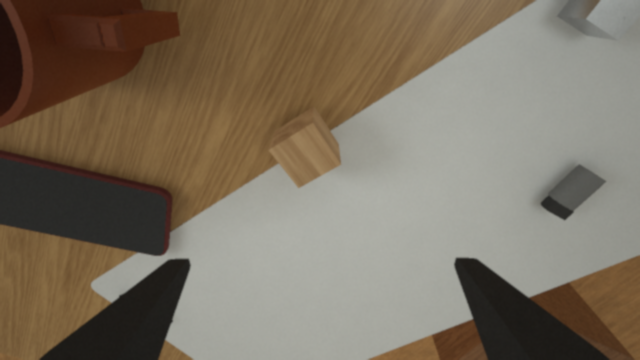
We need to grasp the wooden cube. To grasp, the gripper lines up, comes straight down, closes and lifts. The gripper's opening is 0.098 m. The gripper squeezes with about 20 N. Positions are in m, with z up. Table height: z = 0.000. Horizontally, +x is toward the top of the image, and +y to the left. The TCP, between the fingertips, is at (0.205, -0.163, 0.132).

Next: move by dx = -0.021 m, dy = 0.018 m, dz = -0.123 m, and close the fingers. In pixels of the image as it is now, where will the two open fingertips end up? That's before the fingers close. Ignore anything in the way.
(230, 163) and (364, 163)

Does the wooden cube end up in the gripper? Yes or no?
No

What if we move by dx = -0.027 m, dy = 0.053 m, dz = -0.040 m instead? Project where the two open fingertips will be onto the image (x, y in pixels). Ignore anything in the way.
(125, 245) and (314, 244)

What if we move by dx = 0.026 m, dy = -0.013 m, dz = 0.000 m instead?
(213, 203) and (509, 202)

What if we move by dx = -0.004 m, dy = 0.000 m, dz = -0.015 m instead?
(204, 244) and (440, 243)

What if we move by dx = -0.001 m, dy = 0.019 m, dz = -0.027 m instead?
(168, 220) and (389, 219)

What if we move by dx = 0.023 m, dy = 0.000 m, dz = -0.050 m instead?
(217, 150) and (426, 149)

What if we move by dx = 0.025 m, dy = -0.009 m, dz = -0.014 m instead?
(214, 184) and (480, 183)

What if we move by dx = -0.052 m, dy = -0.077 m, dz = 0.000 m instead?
(385, 347) and (604, 347)

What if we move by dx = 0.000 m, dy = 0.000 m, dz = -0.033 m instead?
(215, 210) and (428, 209)
